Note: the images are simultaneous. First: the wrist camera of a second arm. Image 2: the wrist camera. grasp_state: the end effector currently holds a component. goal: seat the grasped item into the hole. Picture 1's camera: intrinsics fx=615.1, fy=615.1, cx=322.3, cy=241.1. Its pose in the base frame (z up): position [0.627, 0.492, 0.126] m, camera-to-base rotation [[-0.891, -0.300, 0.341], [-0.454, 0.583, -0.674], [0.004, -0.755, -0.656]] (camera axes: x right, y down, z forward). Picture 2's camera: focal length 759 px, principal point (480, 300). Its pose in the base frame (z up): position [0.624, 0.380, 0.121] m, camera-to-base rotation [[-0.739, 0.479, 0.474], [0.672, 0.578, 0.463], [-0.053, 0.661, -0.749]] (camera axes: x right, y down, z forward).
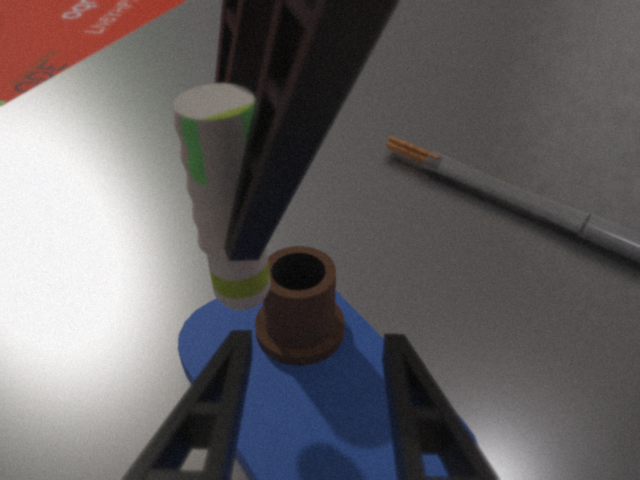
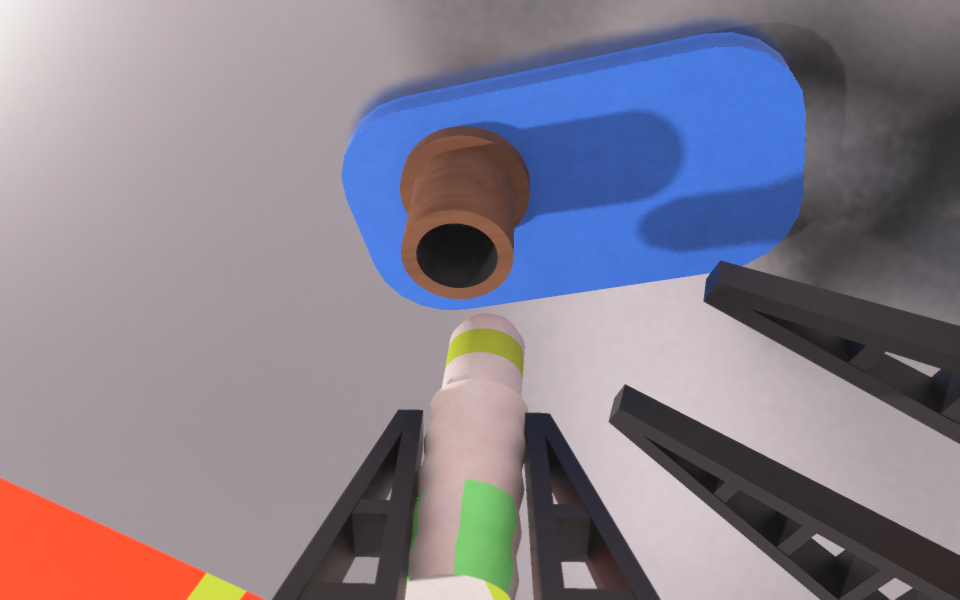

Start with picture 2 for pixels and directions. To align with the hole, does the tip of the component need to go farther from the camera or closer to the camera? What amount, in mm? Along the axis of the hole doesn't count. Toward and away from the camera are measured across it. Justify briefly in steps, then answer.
Picture 2: tip at (488, 334), hole at (457, 256)
Picture 1: tip at (243, 294), hole at (298, 270)
Let g be the gap along the axis, d the offset away from picture 2's camera, and s the offset to the right in picture 2
s ≈ 5.0 mm
In picture 2 it looks 9.8 mm out along the axis: 0.62 g + 0.78 d - 0.03 s = 9.8
In picture 1 it looks -3.9 mm out along the axis: 0.72 g - 0.16 d - 0.67 s = -3.9
Solving: g = 1.8 mm, d = 11.4 mm
=> 11.4 mm closer
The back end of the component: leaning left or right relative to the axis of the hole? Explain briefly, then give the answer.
Tip at (488, 334)
30 mm back along its center line: (464, 536)
If it were straight, that would be at (475, 534)
The difference has a component of 11.3 px left
At about 9.56 px/mm, that's 11.3 / 9.56 = 1.2 mm
Its back end leans asin(1.2 / 30) = 2° that way, so its tip points right
=> Left
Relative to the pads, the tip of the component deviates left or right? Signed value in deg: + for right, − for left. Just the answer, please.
5
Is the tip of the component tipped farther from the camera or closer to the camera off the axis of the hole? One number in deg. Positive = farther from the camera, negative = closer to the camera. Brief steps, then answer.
Tip at (488, 334)
30 mm back along its center line: (464, 536)
If it were straight, that would be at (475, 534)
The difference has a component of 3.2 px farther from the camera
At about 5.19 px/mm, that's 3.2 / 5.19 = 0.6 mm
Its back end leans asin(0.6 / 30) = 1° that way, so its tip points closer to the camera
=> -1
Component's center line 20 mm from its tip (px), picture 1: (229, 202)
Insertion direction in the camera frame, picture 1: [0.00, 0.76, 0.66]
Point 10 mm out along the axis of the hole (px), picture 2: (450, 310)
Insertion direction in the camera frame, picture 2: [0.05, -0.66, 0.75]
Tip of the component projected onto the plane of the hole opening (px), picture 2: (489, 325)
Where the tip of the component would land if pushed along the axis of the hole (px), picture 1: (244, 301)
